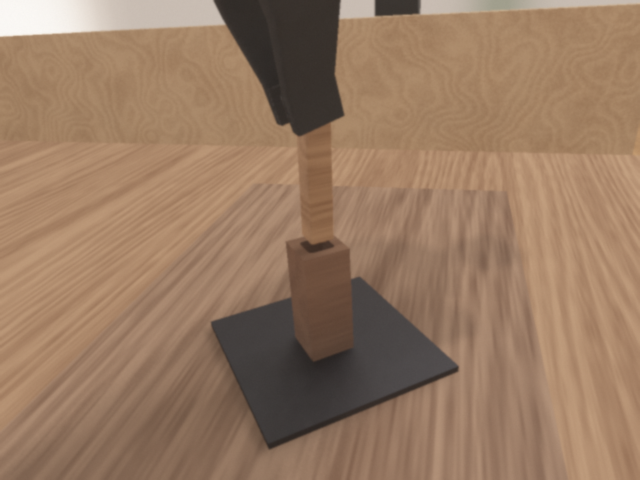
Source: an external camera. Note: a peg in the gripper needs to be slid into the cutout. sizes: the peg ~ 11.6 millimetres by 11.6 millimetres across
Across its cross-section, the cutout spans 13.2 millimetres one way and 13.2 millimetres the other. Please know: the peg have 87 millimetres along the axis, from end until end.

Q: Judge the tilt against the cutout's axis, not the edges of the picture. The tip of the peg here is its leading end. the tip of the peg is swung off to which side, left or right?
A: left
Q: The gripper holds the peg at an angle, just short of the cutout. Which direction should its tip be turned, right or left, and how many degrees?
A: Right, 2 degrees
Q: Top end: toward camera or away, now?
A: toward
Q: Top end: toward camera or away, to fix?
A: away
